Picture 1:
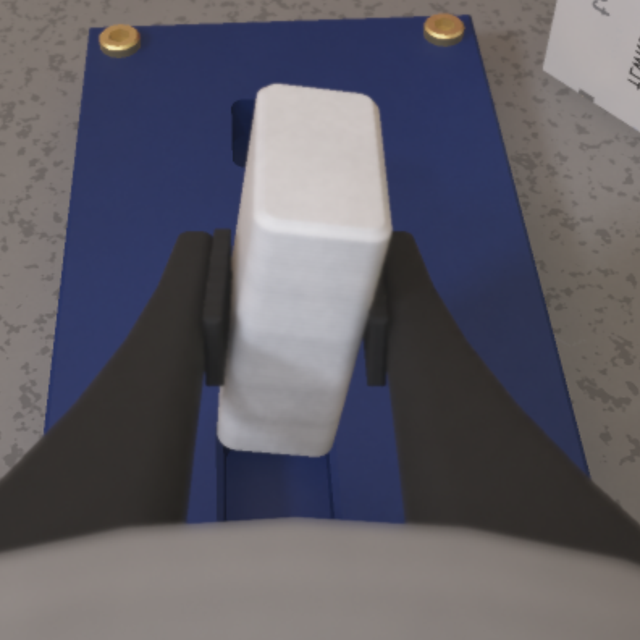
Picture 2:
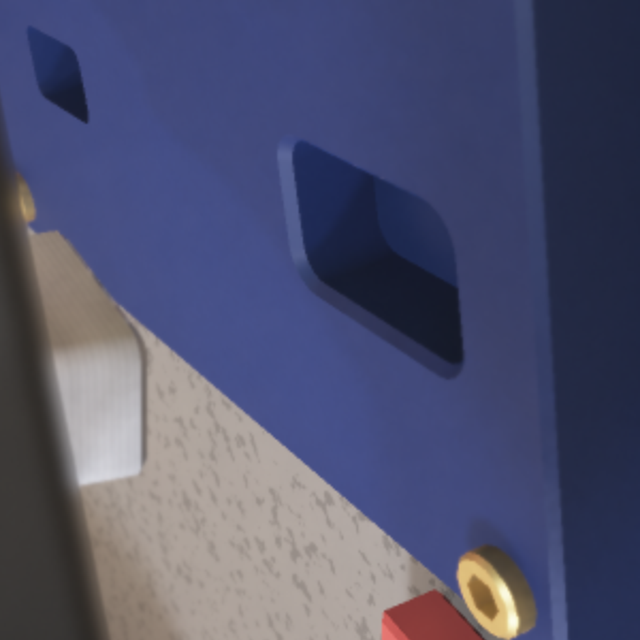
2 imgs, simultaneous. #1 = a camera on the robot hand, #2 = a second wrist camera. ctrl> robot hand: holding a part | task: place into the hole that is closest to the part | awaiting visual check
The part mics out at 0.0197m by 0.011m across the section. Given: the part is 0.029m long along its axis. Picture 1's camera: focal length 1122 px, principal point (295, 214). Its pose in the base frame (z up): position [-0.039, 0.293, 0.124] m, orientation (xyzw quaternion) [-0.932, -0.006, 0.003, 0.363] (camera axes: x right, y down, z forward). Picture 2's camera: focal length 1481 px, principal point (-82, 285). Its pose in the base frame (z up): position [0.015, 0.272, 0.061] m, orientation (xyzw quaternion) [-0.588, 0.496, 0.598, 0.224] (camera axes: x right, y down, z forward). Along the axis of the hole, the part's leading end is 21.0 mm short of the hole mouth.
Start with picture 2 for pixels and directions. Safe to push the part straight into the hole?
No. Tilt the part's rear end 11° down in the image, pivoting on its leading end. Roll it 3° counterclockwise, as seen from its rear end. Then guide it straight in.
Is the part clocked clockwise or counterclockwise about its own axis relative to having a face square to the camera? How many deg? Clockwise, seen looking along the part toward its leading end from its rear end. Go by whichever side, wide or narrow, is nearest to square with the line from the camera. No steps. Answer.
clockwise, 30°
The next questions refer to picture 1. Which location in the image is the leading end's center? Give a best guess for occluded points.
(274, 377)
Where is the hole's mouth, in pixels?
(278, 486)
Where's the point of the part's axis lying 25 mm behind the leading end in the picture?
(314, 186)
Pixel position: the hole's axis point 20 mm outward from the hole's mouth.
(275, 387)
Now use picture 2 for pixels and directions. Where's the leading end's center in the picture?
(103, 344)
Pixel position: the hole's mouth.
(363, 250)
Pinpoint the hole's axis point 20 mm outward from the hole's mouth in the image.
(118, 342)
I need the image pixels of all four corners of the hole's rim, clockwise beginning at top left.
(279, 136), (444, 219), (459, 380), (298, 275)
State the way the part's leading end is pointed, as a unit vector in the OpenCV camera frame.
[0.98, -0.15, 0.16]
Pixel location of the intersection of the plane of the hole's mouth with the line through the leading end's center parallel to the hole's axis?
(359, 249)
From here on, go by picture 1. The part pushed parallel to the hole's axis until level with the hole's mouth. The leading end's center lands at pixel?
(277, 482)
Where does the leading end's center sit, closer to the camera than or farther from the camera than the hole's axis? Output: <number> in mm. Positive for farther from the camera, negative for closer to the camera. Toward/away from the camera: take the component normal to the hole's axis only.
0.5
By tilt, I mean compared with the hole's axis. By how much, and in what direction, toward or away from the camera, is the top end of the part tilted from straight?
6° away from the camera
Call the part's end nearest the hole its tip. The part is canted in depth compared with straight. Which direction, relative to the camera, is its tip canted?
Toward the camera
